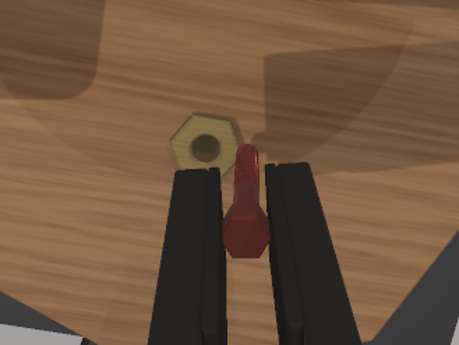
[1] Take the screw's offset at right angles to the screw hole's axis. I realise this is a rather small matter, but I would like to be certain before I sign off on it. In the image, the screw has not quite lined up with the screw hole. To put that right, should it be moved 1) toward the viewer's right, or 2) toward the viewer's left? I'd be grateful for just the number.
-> 2
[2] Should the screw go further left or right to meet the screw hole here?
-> left
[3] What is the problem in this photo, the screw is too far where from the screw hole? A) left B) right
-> B
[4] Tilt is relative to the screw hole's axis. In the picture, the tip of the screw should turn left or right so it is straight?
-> left
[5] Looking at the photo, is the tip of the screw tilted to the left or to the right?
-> To the right.
